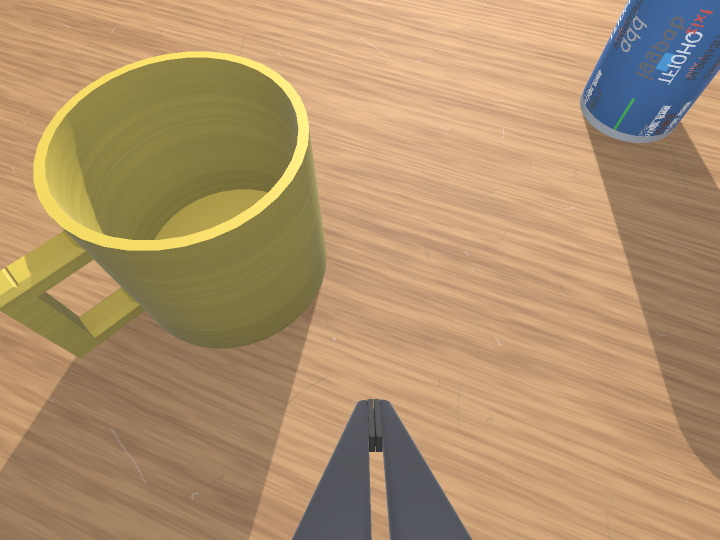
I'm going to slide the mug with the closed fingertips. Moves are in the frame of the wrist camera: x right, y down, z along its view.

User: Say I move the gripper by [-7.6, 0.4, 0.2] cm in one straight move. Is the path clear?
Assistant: Yes
